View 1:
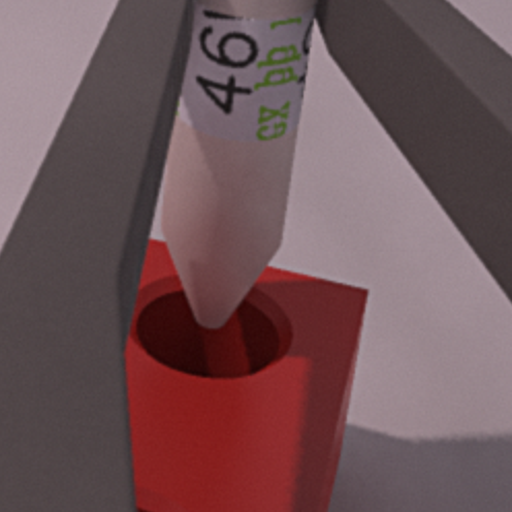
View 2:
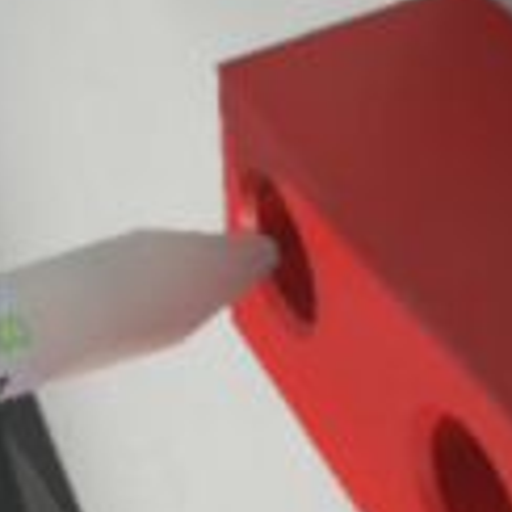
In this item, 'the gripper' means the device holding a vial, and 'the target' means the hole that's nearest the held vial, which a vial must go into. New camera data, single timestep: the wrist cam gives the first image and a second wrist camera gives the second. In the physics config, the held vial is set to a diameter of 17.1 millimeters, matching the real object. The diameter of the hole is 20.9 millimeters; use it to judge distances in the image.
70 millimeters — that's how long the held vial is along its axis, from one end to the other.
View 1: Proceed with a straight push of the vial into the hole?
Yes. It's lined up and straight, so push it straight in.
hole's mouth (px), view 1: (208, 323)
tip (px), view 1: (210, 318)
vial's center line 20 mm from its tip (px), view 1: (224, 203)
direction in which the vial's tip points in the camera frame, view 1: [-0.05, 0.91, 0.42]
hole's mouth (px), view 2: (275, 255)
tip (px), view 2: (271, 251)
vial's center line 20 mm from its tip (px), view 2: (126, 297)
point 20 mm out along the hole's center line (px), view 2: (129, 301)
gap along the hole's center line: 0.02 cm
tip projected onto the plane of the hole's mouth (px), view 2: (272, 251)
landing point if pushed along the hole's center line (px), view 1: (210, 319)
